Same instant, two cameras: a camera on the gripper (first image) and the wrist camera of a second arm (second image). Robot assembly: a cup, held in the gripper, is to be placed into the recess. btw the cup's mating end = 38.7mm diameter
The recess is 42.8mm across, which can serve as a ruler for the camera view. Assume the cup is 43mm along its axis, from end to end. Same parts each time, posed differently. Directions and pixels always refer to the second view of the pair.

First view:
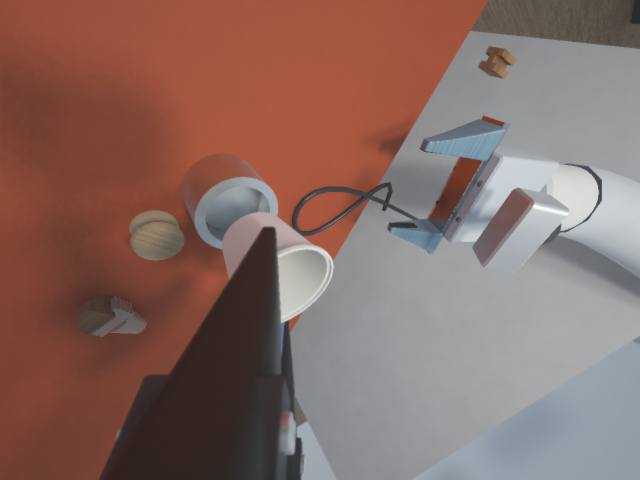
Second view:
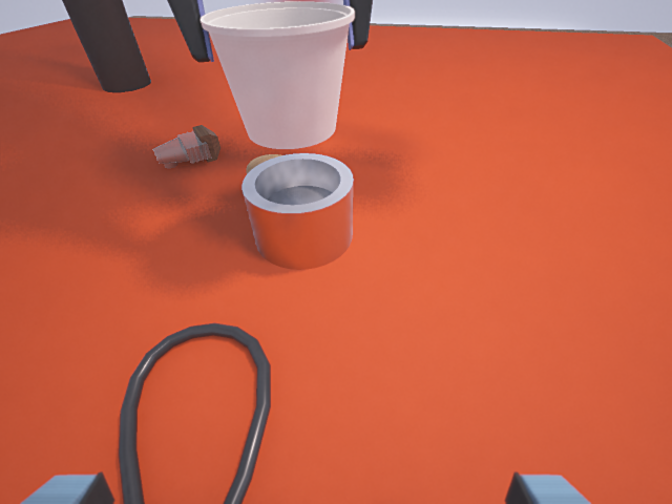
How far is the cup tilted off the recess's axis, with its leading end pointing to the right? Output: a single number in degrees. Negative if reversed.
0
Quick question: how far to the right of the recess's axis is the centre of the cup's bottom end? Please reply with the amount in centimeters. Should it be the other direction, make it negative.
0.00
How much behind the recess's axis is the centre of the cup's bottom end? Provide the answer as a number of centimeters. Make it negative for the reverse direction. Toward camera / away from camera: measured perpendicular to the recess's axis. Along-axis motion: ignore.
0.00
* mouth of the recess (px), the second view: [298, 179]

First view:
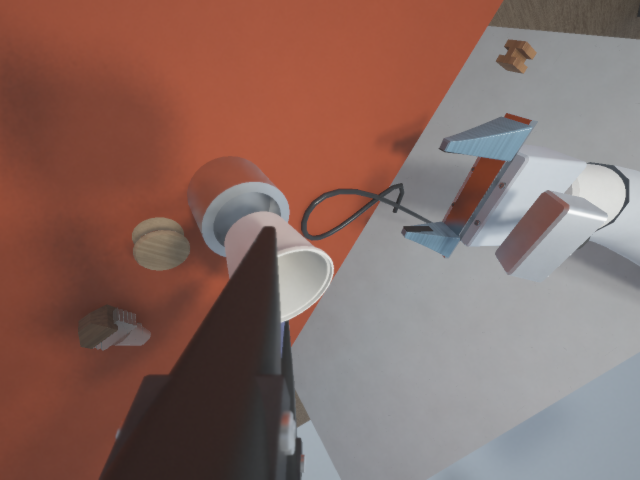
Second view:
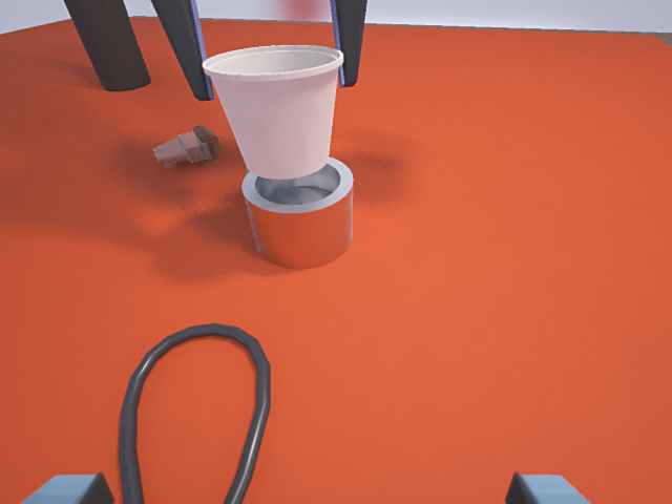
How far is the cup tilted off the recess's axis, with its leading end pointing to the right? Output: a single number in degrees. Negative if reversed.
0
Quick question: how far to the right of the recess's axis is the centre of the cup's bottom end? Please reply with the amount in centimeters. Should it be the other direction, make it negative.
-0.38
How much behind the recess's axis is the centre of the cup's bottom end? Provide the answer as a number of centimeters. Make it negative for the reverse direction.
-0.01
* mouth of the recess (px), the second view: [298, 179]
